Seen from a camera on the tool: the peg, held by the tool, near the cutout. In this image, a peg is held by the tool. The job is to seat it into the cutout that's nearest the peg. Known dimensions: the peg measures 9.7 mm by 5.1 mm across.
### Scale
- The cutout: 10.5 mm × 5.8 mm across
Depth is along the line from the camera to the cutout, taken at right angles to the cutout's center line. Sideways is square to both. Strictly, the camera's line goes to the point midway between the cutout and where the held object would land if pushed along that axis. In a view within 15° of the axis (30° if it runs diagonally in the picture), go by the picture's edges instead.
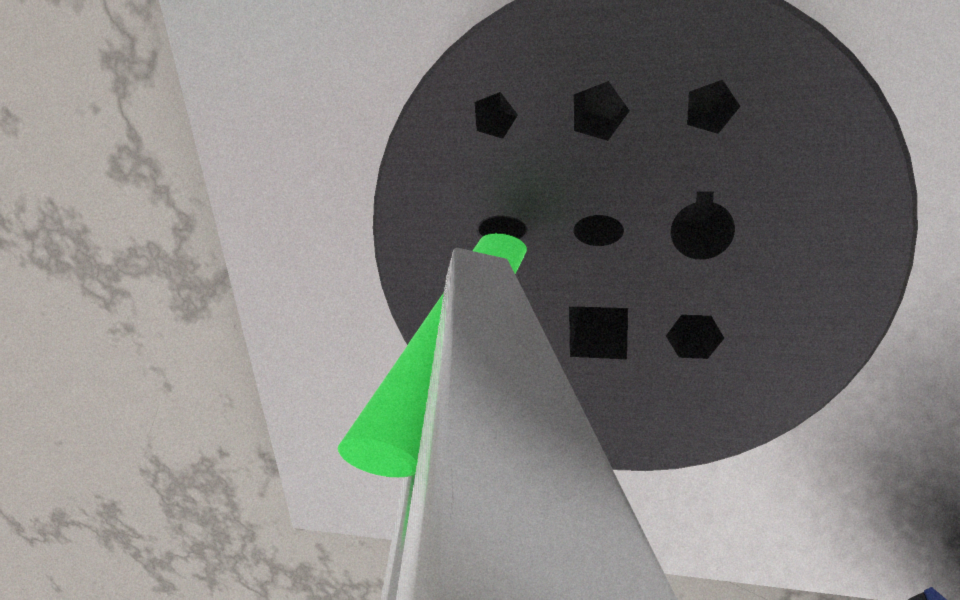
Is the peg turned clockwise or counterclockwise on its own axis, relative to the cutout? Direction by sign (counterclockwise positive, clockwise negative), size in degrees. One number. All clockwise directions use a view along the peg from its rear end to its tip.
-8.9

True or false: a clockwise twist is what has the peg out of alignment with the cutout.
True

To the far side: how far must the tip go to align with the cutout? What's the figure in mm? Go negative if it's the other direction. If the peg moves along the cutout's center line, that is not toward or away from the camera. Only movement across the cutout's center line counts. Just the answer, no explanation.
1.3

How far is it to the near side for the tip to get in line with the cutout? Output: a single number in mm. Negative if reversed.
-1.3

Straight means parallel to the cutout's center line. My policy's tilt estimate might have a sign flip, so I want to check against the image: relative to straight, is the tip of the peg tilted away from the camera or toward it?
The tip is tilted toward the camera.

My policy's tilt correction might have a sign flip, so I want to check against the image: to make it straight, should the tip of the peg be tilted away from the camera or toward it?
The tip should be tilted away from the camera.

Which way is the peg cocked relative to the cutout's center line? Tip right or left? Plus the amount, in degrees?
0.1° right

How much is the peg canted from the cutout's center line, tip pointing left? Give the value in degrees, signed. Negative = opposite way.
-0.1

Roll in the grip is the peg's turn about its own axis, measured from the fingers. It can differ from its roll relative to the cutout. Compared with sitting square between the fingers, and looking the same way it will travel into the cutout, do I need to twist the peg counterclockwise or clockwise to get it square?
clockwise

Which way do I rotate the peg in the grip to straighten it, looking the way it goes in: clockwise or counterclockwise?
clockwise

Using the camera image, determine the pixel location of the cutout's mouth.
(501, 230)

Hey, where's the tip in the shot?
(503, 245)

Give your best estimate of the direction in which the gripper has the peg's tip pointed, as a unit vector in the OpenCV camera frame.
[0.24, -0.44, 0.87]

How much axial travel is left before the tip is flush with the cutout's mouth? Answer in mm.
9.5 mm

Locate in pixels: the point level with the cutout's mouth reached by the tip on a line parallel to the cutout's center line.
(512, 230)

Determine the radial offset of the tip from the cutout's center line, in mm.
2.3
